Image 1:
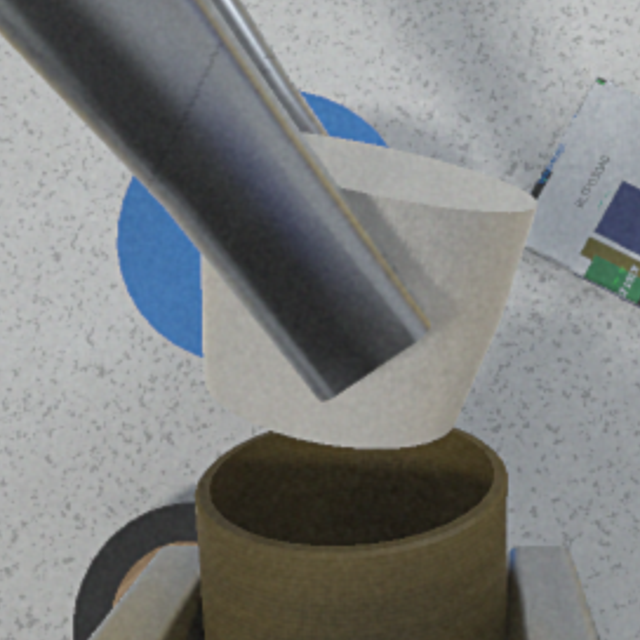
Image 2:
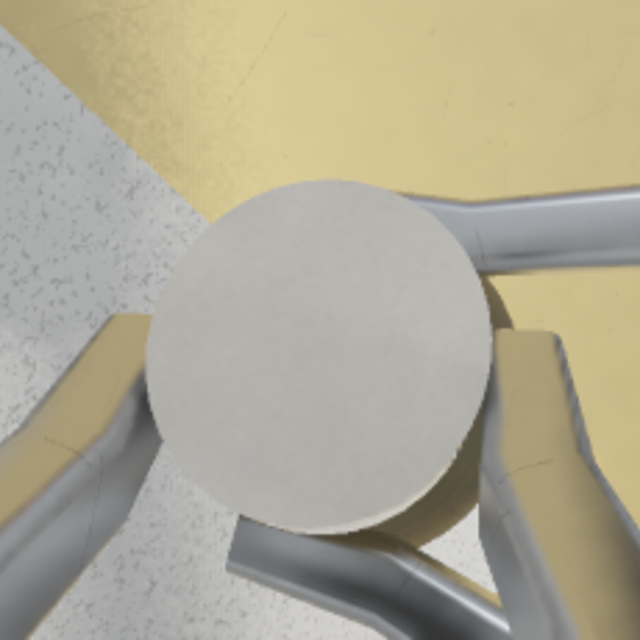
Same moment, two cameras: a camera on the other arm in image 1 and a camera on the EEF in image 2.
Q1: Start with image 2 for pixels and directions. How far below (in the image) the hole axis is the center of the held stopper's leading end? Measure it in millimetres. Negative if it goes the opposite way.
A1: 2.2
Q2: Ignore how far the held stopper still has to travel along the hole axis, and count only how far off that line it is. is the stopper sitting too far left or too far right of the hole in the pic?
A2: too far right
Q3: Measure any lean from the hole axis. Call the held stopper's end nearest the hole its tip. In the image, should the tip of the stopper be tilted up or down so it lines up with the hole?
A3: up
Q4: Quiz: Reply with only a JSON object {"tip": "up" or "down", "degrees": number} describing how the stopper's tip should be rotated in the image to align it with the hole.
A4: {"tip": "up", "degrees": 13}
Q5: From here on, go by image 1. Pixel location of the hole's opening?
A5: x=354, y=473
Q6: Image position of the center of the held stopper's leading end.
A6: x=333, y=392
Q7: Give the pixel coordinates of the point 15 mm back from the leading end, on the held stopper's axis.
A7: x=363, y=244
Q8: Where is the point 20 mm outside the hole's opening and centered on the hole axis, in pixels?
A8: x=348, y=287
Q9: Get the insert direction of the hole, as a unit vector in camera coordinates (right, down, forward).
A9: [-0.01, 0.97, 0.24]
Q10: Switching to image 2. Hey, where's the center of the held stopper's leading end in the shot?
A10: x=339, y=398
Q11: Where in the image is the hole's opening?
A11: x=313, y=377
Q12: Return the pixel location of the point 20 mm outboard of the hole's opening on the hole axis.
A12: x=286, y=375
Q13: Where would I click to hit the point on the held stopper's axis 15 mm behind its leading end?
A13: x=327, y=362
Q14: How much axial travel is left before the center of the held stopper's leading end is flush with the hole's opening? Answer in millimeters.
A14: 10.8 mm
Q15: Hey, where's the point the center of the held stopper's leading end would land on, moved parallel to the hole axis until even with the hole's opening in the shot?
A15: x=350, y=398
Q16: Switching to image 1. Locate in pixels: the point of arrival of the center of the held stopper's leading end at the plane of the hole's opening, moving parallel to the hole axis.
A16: x=336, y=494
